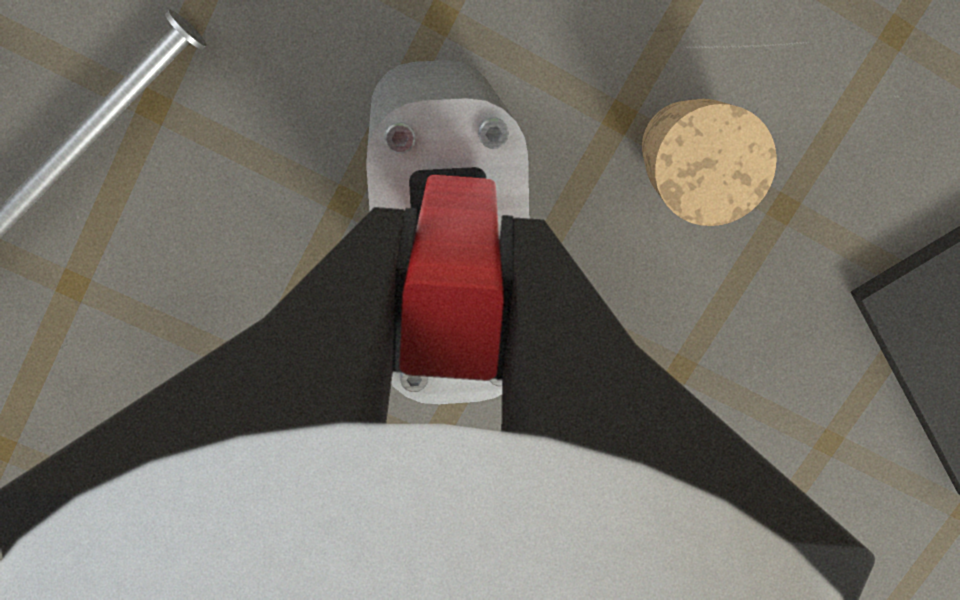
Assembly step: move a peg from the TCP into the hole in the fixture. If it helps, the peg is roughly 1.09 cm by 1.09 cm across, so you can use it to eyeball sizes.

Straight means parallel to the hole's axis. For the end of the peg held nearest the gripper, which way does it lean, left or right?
left

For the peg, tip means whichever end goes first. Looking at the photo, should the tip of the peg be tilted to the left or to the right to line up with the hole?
To the left.

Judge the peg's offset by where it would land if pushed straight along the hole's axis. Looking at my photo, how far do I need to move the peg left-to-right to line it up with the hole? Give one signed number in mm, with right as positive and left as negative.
-1.5 mm

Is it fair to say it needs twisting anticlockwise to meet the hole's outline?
Yes

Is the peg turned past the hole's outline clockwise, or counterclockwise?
clockwise
